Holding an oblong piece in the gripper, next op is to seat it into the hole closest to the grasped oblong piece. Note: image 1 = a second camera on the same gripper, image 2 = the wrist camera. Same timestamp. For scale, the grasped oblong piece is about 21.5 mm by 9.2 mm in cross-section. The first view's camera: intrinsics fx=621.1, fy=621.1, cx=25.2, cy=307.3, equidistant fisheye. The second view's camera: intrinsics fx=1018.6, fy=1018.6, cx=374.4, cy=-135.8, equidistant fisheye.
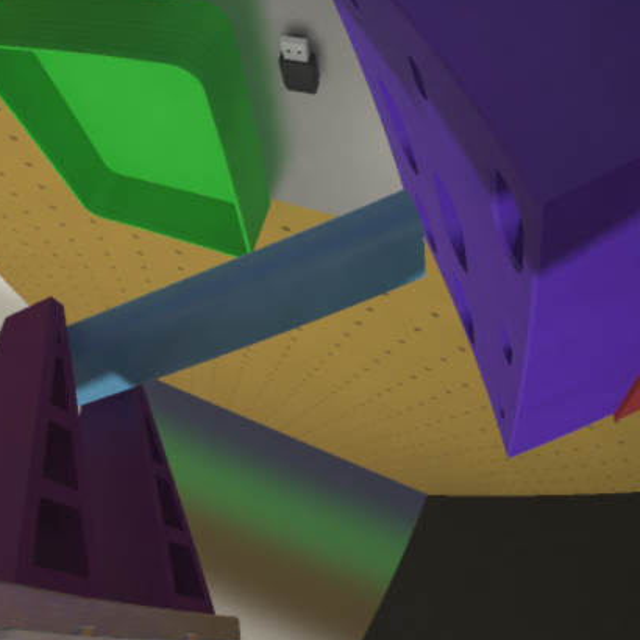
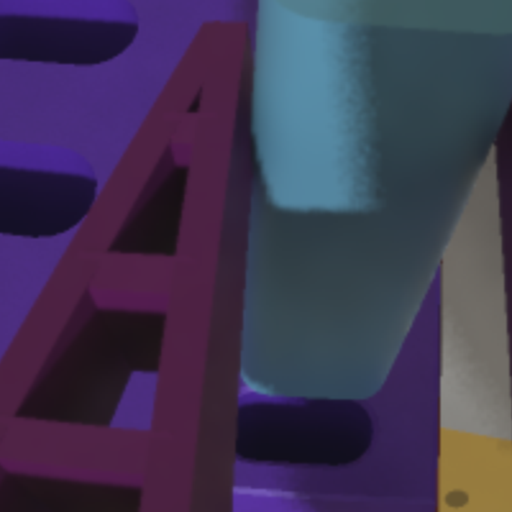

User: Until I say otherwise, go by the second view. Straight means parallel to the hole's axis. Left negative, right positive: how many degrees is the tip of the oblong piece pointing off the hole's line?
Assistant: -6.5°
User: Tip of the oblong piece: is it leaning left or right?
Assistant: Left.
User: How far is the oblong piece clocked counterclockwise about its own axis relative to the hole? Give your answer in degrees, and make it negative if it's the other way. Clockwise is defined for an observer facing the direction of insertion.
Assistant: 2.6
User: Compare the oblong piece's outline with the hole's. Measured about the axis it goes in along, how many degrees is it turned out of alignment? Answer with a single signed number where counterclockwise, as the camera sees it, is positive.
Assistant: +2.6 degrees
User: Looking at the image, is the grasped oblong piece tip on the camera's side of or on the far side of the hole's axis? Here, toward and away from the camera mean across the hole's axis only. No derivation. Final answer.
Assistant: far side
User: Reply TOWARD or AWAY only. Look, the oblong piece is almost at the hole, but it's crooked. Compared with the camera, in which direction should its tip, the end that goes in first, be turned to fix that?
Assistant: TOWARD
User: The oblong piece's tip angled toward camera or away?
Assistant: away
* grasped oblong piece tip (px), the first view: (414, 235)
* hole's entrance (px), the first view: (506, 222)
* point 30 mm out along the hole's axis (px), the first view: (367, 283)
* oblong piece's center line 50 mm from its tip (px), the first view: (171, 331)
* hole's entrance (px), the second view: (296, 426)
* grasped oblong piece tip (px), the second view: (312, 368)
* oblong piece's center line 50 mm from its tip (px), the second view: (349, 225)
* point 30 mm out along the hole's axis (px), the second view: (281, 359)
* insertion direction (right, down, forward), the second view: [0.00, 0.76, 0.65]
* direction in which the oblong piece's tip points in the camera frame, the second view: [-0.13, 0.72, 0.69]
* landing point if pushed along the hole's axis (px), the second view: (318, 407)
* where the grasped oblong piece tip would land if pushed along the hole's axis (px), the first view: (498, 197)
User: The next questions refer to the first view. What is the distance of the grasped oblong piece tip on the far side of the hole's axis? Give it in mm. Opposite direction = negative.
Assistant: -1
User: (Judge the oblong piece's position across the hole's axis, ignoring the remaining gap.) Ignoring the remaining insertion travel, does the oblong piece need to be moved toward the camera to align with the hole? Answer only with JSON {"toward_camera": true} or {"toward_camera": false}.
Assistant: {"toward_camera": false}
